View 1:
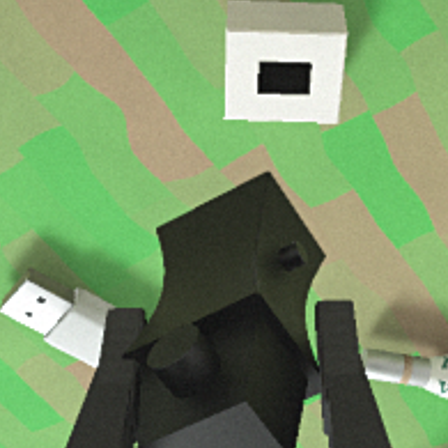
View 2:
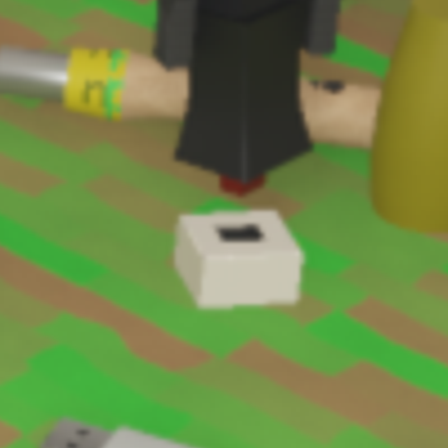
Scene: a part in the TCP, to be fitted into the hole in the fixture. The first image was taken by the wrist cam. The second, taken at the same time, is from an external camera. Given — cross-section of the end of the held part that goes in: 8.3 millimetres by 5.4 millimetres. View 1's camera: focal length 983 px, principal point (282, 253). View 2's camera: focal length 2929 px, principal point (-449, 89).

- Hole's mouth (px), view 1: (284, 78)
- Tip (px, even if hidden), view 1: (244, 220)
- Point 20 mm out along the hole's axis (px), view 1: (288, 136)
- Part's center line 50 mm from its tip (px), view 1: (220, 410)
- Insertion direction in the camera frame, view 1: [-0.03, -0.63, 0.78]
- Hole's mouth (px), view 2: (240, 233)
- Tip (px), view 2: (243, 187)
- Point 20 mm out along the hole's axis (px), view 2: (249, 153)
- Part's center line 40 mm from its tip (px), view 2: (243, 8)
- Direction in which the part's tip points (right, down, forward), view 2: [0.09, 0.92, 0.38]
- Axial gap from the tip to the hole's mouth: 21 mm
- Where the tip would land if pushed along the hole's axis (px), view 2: (233, 275)
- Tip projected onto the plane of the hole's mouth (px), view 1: (244, 153)
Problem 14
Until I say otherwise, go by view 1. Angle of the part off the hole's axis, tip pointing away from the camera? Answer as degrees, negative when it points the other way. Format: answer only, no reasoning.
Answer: 6
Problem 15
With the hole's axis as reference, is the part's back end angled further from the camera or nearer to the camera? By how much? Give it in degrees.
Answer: Nearer, 6°
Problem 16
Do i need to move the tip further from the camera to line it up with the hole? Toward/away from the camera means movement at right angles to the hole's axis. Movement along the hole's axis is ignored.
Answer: No
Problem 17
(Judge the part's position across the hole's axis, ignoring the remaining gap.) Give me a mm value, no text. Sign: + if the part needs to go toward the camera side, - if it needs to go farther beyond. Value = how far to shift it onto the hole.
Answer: 16
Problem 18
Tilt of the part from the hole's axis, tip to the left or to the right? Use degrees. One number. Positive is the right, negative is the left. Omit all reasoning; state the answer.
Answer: 3
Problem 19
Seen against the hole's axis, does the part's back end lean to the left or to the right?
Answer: Left
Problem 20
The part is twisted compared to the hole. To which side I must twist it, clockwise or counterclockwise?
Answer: Clockwise
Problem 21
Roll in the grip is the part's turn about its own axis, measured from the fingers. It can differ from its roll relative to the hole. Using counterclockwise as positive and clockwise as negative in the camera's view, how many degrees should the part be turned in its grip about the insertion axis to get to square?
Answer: -29°
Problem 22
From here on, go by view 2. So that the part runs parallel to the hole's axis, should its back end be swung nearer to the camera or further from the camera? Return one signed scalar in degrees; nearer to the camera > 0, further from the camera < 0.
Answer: 4
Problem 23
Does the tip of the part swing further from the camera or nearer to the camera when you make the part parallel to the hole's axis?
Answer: Further
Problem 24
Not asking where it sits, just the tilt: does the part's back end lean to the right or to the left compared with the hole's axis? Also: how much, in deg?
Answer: Left, 6°
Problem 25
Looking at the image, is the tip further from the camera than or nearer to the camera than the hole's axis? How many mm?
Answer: Nearer, 18 mm
